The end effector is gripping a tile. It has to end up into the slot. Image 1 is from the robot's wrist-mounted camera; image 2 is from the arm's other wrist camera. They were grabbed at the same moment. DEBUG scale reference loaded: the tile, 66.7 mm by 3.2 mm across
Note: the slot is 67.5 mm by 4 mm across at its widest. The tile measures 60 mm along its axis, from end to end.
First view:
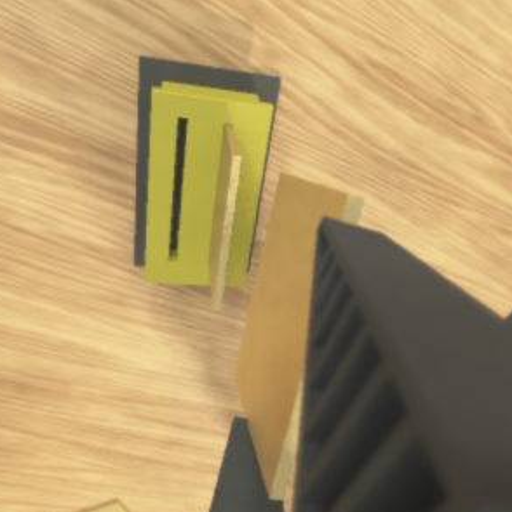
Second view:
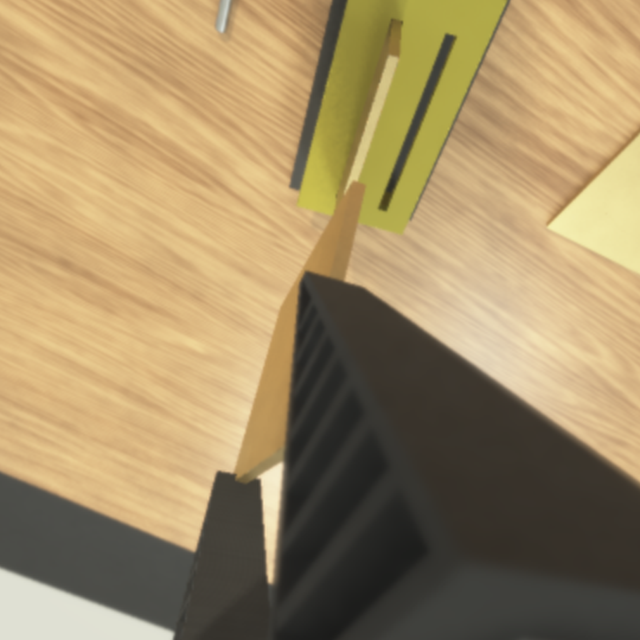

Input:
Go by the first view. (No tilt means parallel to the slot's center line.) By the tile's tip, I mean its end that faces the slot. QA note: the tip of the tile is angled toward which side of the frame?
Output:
Left

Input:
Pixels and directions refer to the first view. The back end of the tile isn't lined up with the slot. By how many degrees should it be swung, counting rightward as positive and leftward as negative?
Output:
-4°

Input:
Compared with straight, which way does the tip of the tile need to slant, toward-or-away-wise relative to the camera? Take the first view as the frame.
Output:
Toward the camera

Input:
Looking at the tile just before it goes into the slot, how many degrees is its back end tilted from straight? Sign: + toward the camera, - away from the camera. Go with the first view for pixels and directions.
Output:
+18°

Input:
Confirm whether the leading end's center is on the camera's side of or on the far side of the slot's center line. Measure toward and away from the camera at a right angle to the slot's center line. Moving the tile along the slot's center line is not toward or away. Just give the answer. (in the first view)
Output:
camera's side

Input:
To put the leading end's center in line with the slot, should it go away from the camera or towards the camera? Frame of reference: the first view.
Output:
away

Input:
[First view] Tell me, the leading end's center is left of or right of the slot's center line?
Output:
right

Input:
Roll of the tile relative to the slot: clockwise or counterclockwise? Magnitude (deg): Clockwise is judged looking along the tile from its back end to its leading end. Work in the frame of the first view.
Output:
clockwise, 7°

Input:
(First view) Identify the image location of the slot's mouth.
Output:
(177, 195)

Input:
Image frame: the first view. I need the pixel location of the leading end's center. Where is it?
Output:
(260, 278)

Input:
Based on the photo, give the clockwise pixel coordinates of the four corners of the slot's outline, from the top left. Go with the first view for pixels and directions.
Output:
(177, 116), (188, 118), (176, 261), (168, 261)

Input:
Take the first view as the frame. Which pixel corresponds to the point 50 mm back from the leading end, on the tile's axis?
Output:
(301, 339)

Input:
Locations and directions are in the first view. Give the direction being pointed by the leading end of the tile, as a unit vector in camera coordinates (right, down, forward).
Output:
[-0.24, -0.26, 0.93]

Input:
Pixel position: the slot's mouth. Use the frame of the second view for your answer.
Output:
(412, 133)

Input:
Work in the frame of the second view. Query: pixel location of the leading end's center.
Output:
(314, 258)

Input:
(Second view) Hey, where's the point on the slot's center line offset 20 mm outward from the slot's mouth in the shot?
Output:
(412, 158)

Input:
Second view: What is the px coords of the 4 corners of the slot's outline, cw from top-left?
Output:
(445, 32), (457, 36), (386, 211), (377, 209)

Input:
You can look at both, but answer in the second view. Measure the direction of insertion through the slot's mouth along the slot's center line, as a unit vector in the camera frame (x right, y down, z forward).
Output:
[0.19, -0.69, 0.70]

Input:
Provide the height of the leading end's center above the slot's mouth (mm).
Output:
76 mm

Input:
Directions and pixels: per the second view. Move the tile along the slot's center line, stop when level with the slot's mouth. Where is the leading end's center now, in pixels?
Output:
(341, 141)

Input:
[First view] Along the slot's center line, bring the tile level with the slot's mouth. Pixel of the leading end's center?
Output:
(236, 180)
